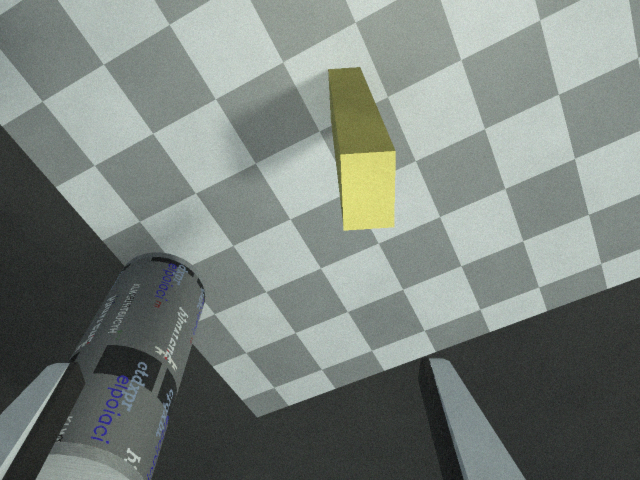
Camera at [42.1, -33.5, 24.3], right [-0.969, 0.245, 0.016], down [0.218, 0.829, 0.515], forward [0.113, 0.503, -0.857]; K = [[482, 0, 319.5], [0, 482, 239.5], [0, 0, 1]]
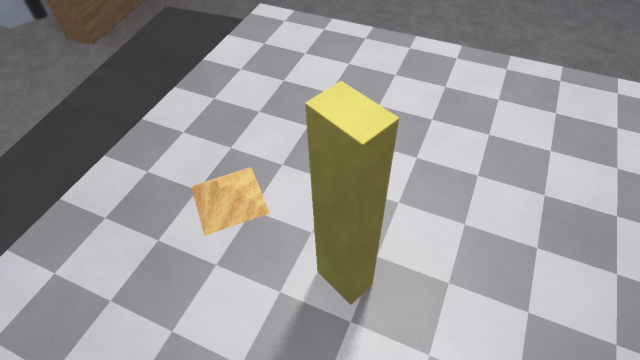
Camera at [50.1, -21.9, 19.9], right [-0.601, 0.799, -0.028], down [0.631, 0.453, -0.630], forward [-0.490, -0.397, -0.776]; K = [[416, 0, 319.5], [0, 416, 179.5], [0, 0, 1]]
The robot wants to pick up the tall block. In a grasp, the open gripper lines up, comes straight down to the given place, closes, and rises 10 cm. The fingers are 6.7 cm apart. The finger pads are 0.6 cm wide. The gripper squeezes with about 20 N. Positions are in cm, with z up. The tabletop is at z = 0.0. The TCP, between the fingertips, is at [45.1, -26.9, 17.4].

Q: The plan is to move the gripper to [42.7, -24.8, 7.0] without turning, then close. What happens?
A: The fingers miss it, and close on air.

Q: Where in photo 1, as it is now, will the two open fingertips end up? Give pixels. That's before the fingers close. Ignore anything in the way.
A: [266, 201] and [434, 200]

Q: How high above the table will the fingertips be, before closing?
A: 7.0 cm

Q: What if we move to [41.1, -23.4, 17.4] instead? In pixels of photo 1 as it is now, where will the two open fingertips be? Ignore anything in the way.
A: [319, 444] and [614, 440]

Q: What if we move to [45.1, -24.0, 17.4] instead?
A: [143, 457] and [436, 452]

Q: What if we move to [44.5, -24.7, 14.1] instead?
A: [186, 333] and [427, 330]

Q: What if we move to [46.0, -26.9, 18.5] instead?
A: [13, 426] and [382, 421]

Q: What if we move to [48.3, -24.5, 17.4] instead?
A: [2, 468] and [293, 464]

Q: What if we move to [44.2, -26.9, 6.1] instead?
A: [216, 155] and [385, 154]
